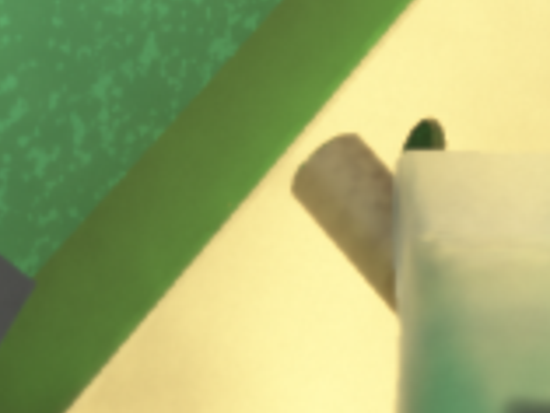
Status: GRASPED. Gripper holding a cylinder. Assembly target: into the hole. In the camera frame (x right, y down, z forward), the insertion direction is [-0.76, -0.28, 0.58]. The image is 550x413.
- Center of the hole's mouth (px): (422, 156)
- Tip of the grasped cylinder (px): (322, 161)
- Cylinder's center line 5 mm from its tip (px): (359, 204)
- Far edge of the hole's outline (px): (443, 162)
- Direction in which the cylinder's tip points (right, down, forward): [-0.61, -0.74, 0.27]
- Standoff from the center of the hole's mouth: 0.40 cm
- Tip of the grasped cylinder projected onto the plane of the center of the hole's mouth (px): (286, 151)
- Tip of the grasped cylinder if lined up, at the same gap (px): (457, 165)
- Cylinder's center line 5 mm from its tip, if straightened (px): (369, 174)
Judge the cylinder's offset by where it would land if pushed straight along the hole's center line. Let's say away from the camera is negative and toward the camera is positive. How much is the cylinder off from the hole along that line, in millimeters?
+20.8 mm
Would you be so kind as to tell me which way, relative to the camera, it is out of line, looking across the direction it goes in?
Toward the camera
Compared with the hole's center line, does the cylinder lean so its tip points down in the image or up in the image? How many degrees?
Up, 31.4°
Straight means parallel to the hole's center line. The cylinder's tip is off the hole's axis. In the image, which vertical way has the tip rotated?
Up
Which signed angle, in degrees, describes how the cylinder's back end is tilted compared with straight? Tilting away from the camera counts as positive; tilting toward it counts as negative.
+12.7°
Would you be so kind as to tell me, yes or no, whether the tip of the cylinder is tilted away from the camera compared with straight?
No
